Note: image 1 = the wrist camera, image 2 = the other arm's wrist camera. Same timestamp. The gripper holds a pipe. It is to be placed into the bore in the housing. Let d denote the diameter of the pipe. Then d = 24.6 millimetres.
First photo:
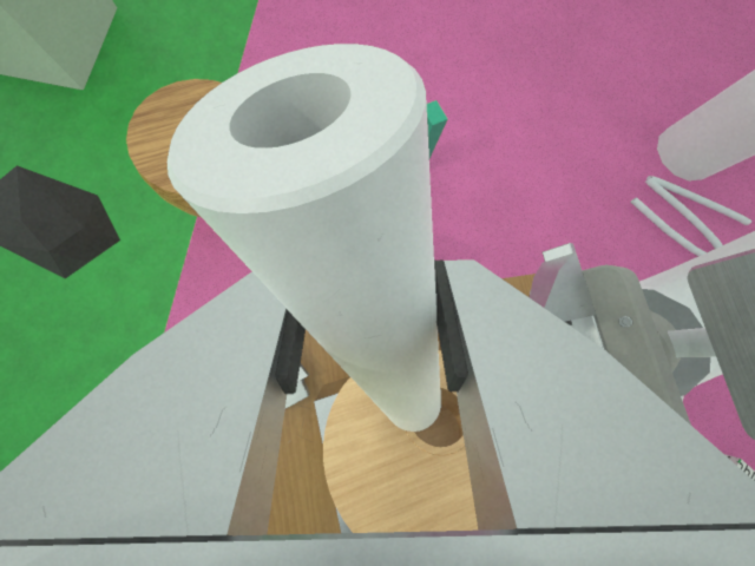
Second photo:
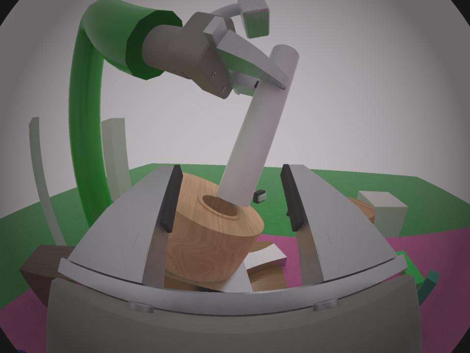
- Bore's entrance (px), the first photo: (437, 415)
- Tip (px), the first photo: (412, 400)
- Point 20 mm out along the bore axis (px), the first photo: (443, 399)
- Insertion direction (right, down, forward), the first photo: [0.04, 0.62, 0.78]
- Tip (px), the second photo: (232, 200)
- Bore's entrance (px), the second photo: (220, 205)
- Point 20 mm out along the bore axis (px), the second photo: (233, 177)
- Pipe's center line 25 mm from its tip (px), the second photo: (244, 166)
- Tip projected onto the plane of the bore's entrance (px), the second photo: (230, 204)
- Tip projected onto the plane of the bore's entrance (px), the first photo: (411, 403)
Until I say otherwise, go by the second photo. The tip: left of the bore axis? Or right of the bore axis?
Right
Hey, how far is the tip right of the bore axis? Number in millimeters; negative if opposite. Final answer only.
5.9
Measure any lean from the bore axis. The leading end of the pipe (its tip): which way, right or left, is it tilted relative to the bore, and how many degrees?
Right, 7°
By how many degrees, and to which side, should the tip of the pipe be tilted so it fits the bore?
7° to the left
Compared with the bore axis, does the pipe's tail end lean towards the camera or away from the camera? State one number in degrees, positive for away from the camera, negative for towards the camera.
8
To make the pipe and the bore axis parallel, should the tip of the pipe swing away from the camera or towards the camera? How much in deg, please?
8° away
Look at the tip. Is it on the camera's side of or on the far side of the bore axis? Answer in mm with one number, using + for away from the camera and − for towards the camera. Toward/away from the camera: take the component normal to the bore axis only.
10.5
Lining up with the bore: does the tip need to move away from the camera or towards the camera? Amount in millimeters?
10.5 mm towards
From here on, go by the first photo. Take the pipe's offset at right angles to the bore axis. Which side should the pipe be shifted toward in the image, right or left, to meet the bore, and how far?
Right, 12.0 mm
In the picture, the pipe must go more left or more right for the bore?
More right
